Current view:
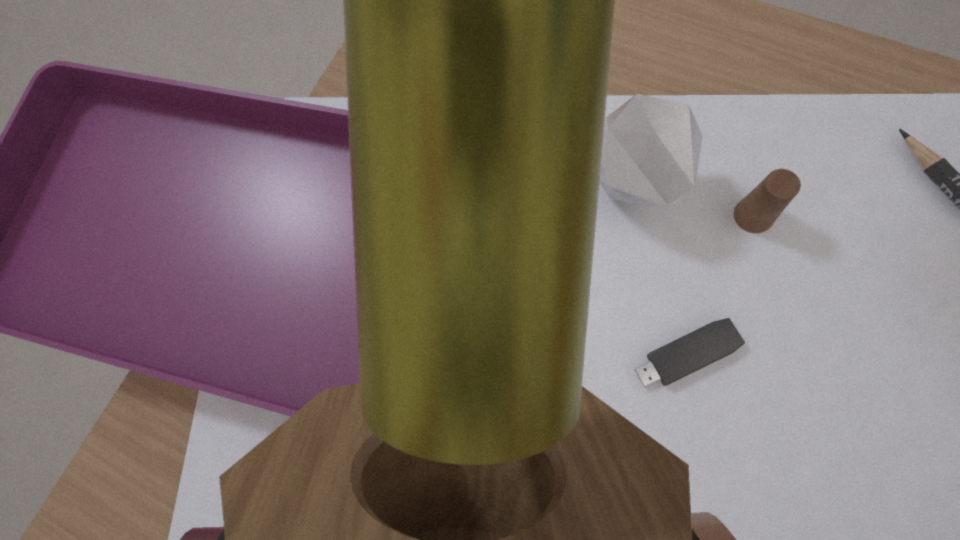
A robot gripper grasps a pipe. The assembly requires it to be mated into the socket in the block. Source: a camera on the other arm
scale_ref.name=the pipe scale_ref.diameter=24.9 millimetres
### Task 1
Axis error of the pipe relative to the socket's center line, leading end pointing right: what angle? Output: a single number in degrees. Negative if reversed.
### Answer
0
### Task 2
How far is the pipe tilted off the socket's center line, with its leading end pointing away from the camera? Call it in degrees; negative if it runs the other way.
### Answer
0
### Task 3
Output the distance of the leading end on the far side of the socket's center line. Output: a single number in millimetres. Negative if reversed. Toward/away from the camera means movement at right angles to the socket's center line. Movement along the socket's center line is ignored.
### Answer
-6.9
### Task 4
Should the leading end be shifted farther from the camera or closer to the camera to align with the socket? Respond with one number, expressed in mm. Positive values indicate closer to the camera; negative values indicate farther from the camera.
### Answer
-6.9
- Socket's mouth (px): (459, 463)
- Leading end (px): (470, 397)
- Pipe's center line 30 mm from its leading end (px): (476, 130)
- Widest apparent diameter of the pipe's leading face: 218 px
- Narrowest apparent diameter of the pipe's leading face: 113 px
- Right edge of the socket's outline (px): (555, 464)
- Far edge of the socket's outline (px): (460, 411)
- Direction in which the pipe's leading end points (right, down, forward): [-0.02, 0.96, 0.29]
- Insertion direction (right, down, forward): [-0.02, 0.96, 0.29]
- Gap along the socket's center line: 14.0 mm
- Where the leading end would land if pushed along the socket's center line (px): (468, 498)
